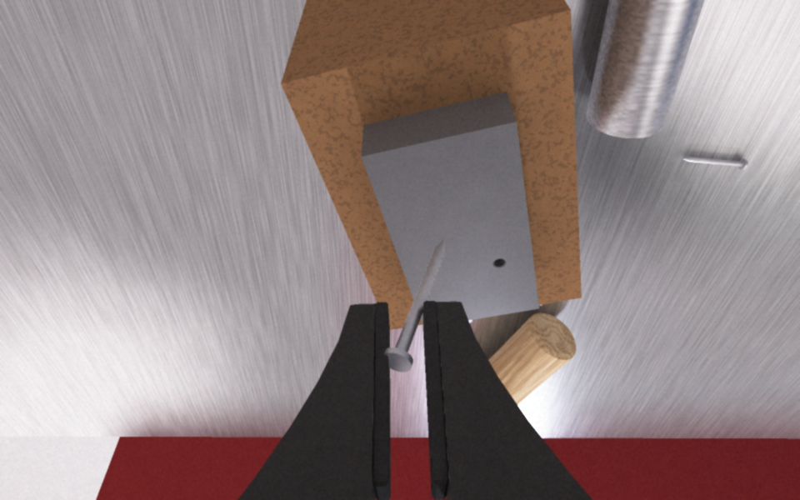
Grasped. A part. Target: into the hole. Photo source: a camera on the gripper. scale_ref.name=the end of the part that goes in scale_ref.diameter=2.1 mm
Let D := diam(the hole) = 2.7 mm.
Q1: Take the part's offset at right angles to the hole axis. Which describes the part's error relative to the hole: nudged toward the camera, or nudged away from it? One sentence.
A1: It's nudged toward the camera.

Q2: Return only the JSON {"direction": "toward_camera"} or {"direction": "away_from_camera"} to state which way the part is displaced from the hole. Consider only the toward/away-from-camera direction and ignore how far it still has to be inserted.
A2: {"direction": "toward_camera"}

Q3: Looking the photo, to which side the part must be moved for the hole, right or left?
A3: Right

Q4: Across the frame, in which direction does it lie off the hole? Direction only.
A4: left

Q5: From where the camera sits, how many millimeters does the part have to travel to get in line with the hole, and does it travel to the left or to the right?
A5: 10.4 mm, to the right

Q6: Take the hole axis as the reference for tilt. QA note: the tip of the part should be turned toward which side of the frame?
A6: Left

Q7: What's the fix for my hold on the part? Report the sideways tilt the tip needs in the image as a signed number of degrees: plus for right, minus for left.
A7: -18°
